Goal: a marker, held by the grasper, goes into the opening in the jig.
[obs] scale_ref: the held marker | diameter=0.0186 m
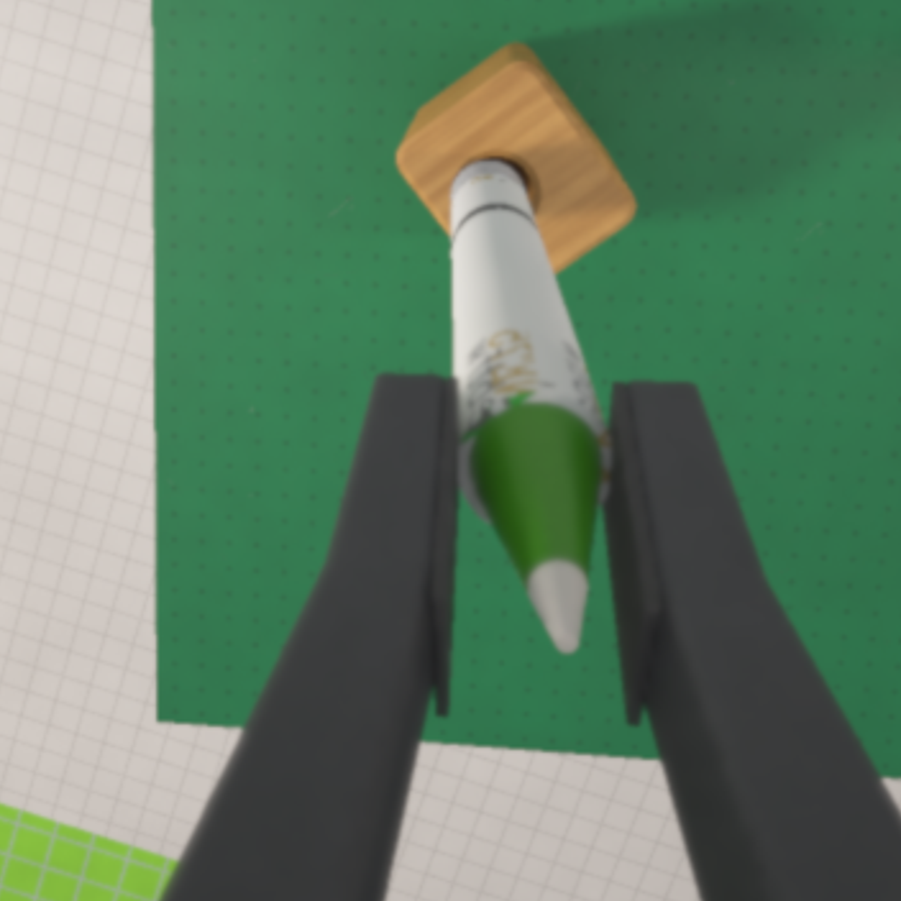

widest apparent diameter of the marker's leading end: 65 px
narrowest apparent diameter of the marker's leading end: 63 px
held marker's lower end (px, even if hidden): [487, 195]
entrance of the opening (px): [496, 193]
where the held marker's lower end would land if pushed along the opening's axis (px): [487, 191]
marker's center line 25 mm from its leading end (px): [492, 224]

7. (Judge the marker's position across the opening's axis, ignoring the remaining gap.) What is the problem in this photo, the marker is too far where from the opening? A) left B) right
A

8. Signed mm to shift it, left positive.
-2.2 mm
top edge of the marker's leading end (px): [487, 163]

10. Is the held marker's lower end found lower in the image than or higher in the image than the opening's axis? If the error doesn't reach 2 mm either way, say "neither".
neither
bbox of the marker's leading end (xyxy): [455, 163, 520, 227]
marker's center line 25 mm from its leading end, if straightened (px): [486, 224]

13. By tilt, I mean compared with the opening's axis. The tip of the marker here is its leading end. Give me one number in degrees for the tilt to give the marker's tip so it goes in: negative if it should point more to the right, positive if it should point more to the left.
-3.1°

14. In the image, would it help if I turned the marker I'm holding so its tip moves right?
Yes

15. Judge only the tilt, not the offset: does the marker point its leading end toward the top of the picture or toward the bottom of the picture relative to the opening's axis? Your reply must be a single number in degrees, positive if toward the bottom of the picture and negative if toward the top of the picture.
-0.1
